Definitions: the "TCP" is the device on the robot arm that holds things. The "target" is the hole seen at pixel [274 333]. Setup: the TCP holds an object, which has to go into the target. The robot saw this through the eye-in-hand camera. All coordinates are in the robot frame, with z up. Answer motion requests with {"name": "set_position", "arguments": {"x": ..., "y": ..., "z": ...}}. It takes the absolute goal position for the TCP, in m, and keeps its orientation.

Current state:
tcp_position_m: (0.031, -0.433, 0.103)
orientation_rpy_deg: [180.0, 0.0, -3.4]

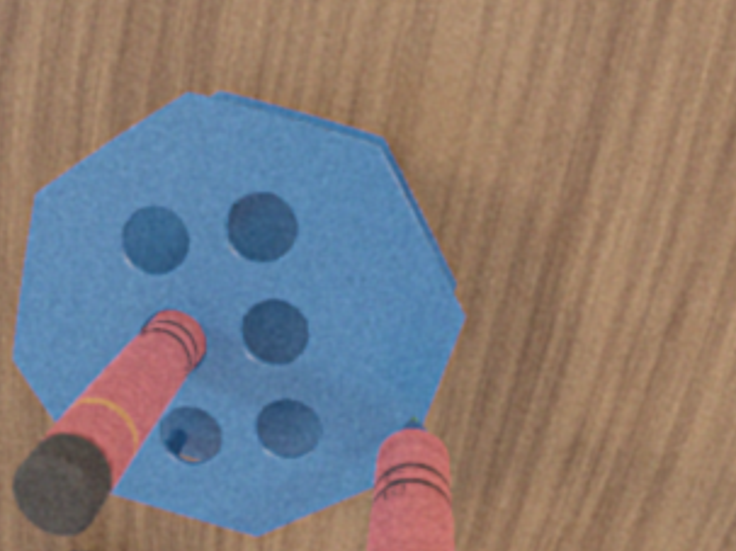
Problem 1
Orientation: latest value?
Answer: [180.0, 0.0, -3.4]
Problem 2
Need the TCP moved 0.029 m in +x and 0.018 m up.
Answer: {"name": "set_position", "arguments": {"x": 0.060, "y": -0.433, "z": 0.121}}
